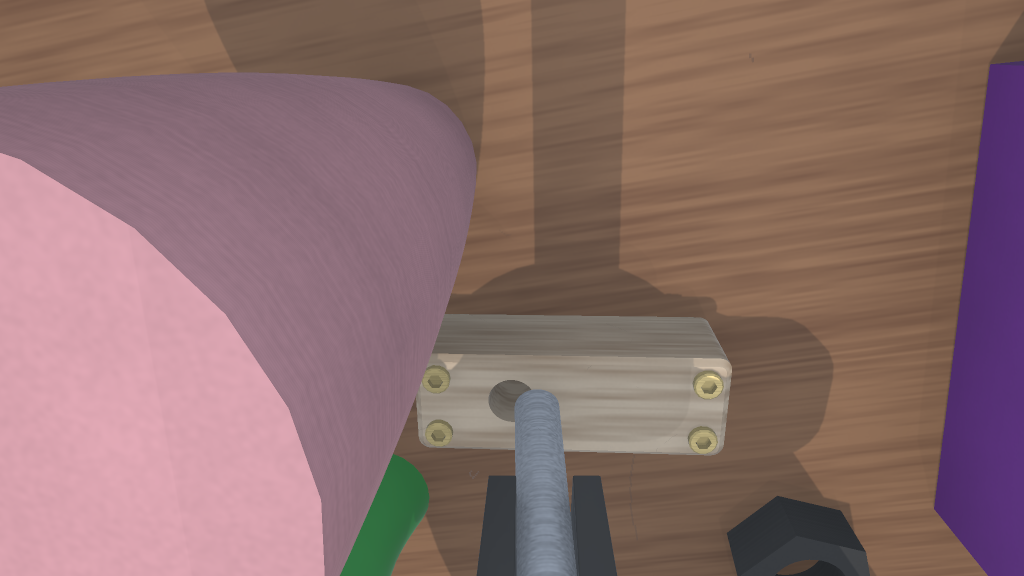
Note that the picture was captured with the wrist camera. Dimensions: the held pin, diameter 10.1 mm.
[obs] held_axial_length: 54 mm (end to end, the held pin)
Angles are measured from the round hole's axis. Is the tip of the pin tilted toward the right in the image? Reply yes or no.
no
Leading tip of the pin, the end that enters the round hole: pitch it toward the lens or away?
Away
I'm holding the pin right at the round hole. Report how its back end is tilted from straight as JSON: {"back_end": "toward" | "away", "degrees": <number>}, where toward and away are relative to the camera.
{"back_end": "away", "degrees": 8}
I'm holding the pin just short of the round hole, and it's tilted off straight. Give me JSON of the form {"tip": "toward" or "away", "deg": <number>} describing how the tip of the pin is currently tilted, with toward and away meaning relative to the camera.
{"tip": "toward", "deg": 8}
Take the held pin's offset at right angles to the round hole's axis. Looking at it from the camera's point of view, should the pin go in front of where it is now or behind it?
behind
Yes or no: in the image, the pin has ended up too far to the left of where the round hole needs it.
No
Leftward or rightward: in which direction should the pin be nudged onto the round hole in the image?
Leftward
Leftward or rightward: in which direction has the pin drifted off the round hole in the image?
Rightward
